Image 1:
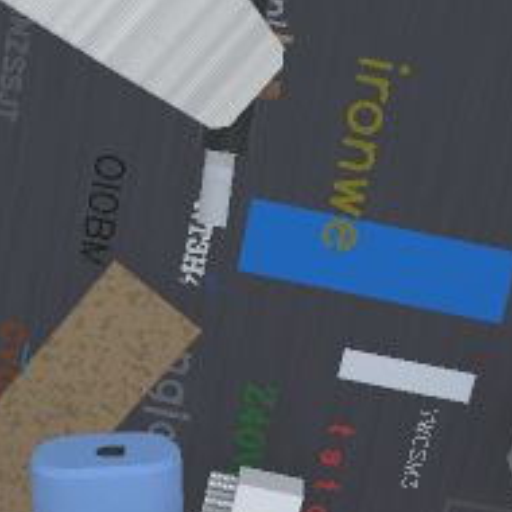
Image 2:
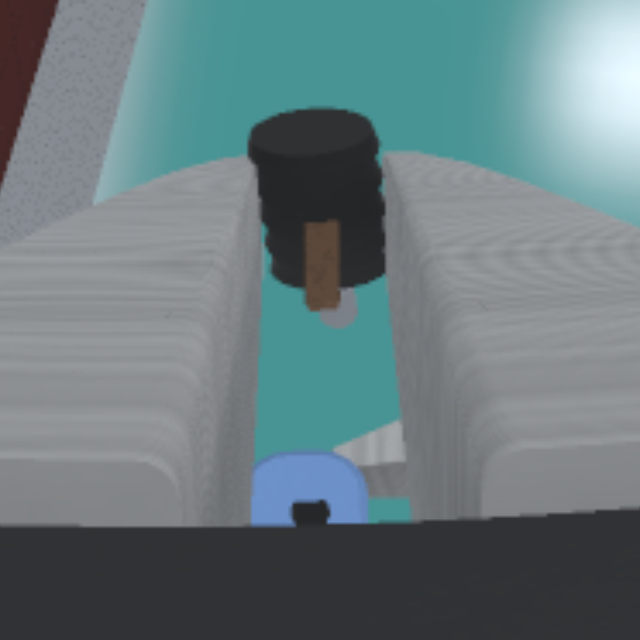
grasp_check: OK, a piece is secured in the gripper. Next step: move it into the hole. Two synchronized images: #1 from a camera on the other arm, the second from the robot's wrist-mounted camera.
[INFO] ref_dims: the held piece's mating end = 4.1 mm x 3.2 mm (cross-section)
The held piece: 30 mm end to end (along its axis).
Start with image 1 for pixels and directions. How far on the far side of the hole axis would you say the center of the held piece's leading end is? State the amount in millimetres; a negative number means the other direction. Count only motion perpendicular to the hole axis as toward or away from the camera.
-4
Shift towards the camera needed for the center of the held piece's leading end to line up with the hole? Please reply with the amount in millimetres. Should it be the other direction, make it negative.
-4
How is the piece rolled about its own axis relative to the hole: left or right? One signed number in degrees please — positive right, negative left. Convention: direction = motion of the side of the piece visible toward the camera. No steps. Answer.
0.0
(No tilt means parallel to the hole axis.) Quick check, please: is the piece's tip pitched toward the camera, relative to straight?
Yes
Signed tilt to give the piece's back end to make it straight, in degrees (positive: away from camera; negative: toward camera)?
-3.7°
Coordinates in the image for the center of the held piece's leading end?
[214, 224]
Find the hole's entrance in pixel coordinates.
[113, 451]
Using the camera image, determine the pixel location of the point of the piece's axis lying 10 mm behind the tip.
[225, 140]
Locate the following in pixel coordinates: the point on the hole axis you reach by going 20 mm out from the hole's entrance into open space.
[105, 294]
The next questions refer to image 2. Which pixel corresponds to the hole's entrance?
[310, 512]
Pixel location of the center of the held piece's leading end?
[338, 313]
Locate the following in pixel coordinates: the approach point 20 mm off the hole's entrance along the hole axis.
[302, 455]
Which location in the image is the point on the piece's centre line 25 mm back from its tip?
[315, 163]
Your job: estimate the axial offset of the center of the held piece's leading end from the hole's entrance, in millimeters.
28 mm
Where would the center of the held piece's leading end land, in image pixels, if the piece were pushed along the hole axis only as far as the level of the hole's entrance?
[345, 410]
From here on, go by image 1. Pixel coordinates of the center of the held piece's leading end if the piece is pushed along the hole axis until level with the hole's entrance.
[222, 456]
